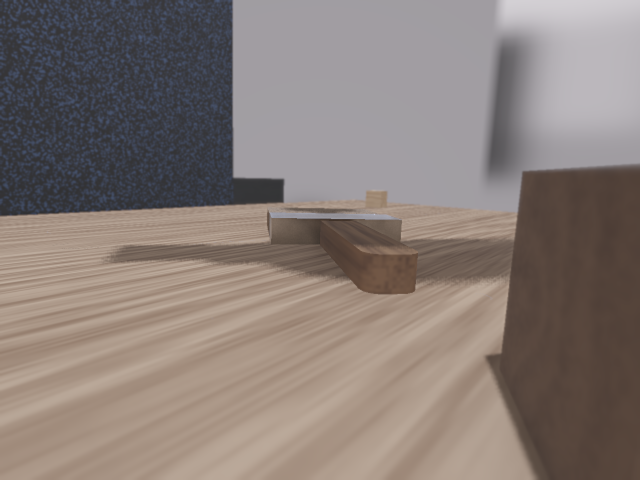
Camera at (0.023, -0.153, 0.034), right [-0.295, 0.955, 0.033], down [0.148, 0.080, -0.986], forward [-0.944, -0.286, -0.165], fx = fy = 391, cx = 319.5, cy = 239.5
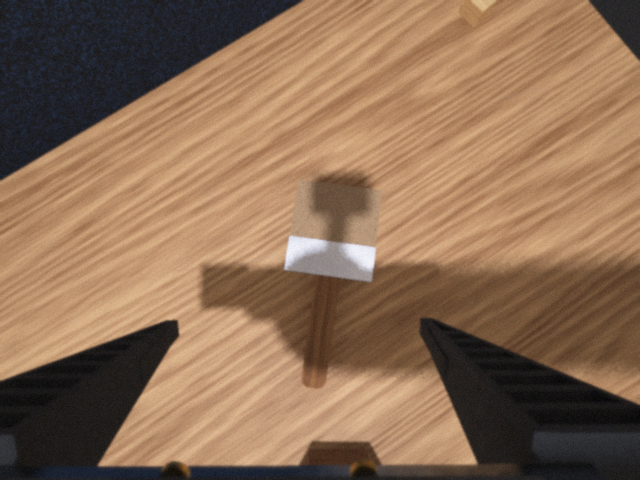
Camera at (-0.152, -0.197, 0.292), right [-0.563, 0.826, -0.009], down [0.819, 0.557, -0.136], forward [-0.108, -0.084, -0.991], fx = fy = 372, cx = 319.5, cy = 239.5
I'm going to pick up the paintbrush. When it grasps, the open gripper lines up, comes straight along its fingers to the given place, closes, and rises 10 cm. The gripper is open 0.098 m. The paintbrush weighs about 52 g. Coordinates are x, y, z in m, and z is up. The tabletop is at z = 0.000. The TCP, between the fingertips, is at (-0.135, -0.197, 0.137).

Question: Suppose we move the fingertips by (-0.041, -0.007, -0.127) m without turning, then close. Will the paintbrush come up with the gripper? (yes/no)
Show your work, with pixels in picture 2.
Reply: Open fingertips: (268, 260) and (397, 259)
Their height above the table: 0.010 m
Way in: clear.
The fingers overlap it by 0.004 m from their tips.
Width at the pads: 0.066 m
Once gripped, the pads press on it about 10° from head-on.
Weight: about 52 g
Center of mass: (329, 260)
The pads can hold that.
Answer: yes

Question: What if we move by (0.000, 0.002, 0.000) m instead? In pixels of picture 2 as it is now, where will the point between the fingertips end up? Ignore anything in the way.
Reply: (303, 330)

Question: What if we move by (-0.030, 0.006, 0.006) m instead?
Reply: (353, 272)

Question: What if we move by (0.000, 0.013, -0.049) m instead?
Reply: (324, 331)

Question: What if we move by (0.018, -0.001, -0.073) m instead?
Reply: (288, 339)

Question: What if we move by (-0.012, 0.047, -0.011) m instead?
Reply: (405, 362)

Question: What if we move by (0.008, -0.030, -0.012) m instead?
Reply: (235, 300)

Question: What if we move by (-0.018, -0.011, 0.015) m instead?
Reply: (298, 273)

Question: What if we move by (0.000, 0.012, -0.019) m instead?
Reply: (323, 338)
